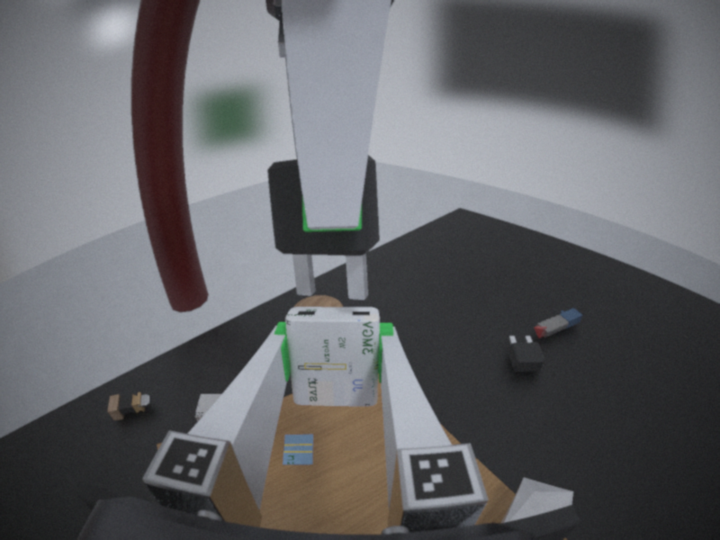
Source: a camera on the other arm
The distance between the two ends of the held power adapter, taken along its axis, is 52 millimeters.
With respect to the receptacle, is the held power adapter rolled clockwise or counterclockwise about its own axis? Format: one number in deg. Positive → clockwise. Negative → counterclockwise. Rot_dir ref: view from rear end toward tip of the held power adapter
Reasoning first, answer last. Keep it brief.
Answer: Across its tip, its midline runs from [299, 293] to [366, 298]
Matched to the receptacle, that would run from [295, 297] to [368, 293]
So it's rolled about 19° clockwise
Answer: 19
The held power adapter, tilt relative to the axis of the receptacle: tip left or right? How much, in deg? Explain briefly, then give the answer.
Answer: Tip at [331, 295]
20 mm back along its center line: [327, 245]
If it were straight, that would be at [330, 244]
The difference has a component of 3.4 px left
At about 2.71 px/mm, that's 3.4 / 2.71 = 1.3 mm
Its rear end leans asin(1.3 / 20) = 4° that way, so its tip points right
Answer: Right, 4 degrees
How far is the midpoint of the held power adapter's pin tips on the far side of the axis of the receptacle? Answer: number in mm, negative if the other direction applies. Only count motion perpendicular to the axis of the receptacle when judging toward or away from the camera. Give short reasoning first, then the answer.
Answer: Tip at [331, 295], receptacle at [333, 313]
Gap along the axis ≈ 8.2 mm
Pushed straight in, it lands at [332, 315]
Its miss has a component of 2.4 px toward the camera
Scale that way ≈ 0.91 px/mm
Offset = 2.4 / 0.91 = 2.6 mm
Answer: -2.6
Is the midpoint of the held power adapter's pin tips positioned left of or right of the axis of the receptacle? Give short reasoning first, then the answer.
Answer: Tip at [331, 295], receptacle at [333, 313]
Gap along the axis ≈ 8.2 mm
Pushed straight in, it lands at [332, 315]
Its miss has a component of 1.5 px left
Scale that way ≈ 2.52 px/mm
Offset = 1.5 / 2.52 = 0.6 mm
Answer: Left
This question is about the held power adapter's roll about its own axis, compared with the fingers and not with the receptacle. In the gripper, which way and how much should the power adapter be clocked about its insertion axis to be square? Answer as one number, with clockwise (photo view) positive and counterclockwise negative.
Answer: -30°
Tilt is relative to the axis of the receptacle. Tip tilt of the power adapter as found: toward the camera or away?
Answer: As found, the tip is tilted 3° away from the camera.
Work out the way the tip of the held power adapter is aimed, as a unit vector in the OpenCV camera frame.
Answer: [0.06, 0.96, 0.29]
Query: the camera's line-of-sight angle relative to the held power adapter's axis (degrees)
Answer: 69 degrees
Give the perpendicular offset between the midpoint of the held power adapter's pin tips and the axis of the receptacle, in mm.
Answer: 2.7 mm
